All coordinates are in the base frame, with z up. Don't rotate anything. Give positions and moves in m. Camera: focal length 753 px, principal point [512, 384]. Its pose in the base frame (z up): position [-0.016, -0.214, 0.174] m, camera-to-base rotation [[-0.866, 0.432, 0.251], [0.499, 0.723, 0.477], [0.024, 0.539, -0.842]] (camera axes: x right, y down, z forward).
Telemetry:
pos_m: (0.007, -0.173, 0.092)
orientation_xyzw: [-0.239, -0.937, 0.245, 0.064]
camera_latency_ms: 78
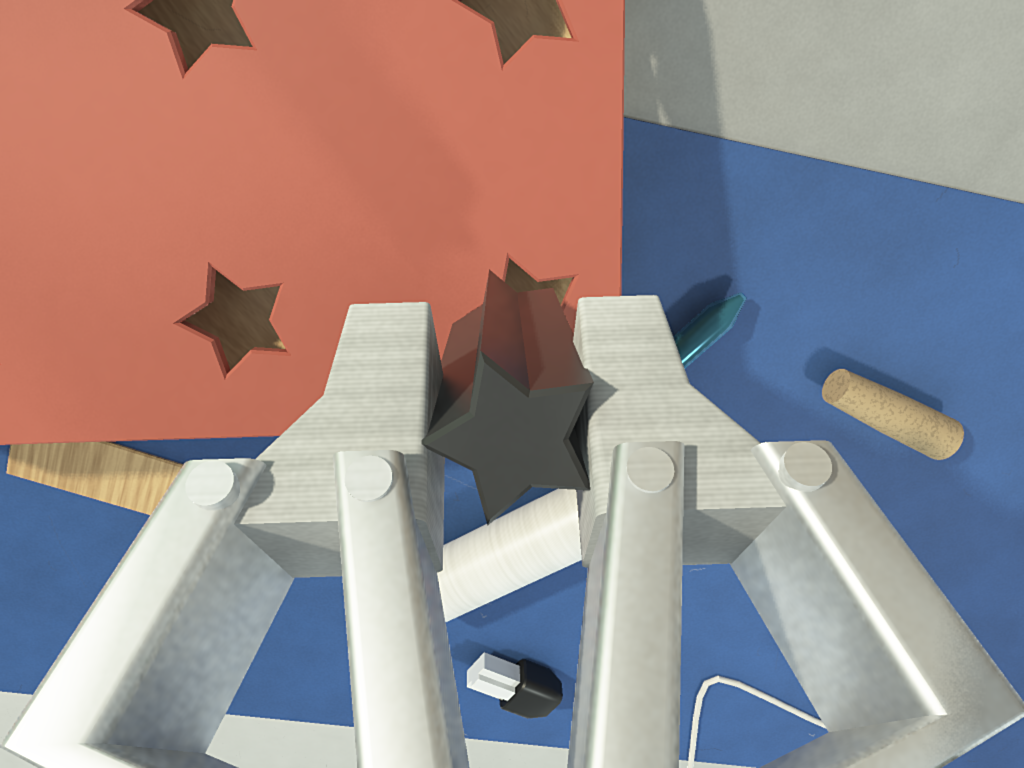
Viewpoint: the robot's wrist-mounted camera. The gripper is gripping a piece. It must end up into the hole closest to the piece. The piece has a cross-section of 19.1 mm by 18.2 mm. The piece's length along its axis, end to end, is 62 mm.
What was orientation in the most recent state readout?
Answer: [-0.239, -0.937, 0.245, 0.064]
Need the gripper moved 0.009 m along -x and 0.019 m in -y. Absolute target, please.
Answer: (-0.002, -0.192, 0.092)
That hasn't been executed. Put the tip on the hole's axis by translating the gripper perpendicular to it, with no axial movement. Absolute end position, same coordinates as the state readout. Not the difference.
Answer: (0.004, -0.170, 0.092)
